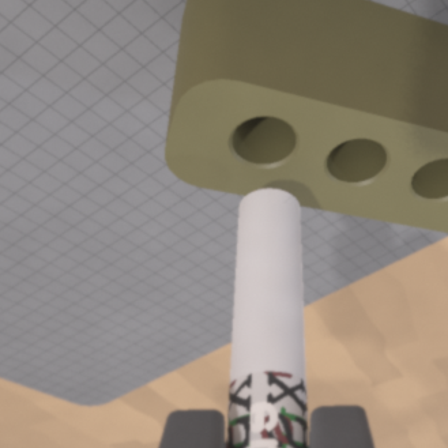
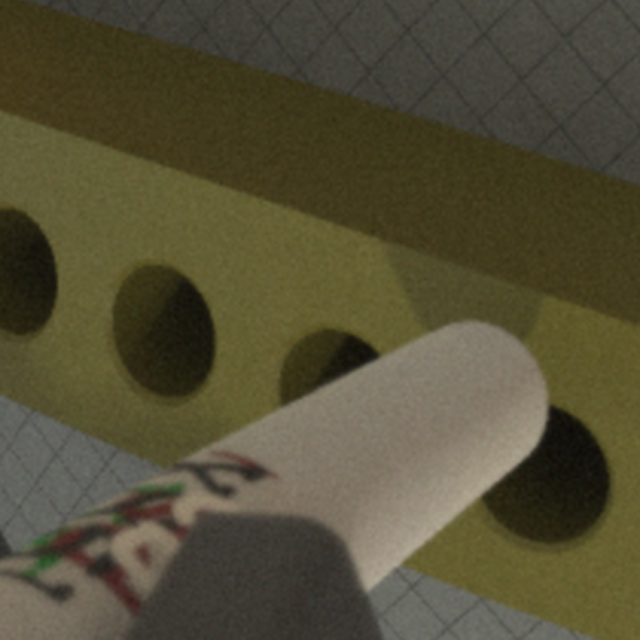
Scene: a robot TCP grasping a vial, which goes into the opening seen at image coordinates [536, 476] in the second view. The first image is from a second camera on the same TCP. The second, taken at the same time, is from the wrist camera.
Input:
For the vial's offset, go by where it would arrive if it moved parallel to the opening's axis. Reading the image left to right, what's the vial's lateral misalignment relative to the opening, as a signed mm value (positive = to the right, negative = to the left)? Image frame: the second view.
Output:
-1 mm

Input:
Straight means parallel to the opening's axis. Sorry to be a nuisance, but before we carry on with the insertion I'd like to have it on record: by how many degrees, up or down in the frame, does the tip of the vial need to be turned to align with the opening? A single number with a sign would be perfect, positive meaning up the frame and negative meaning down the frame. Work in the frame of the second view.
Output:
+3°

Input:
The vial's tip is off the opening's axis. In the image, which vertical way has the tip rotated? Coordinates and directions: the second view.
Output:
Down

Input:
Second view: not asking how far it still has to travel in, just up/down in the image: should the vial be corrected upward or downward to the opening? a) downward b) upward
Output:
a

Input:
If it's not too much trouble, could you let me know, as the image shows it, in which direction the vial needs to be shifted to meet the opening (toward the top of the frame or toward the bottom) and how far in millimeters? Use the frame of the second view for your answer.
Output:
Toward the bottom of the frame, 12 mm

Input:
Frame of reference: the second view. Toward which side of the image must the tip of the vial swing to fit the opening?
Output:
Right

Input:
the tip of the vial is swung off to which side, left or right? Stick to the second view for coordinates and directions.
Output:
left
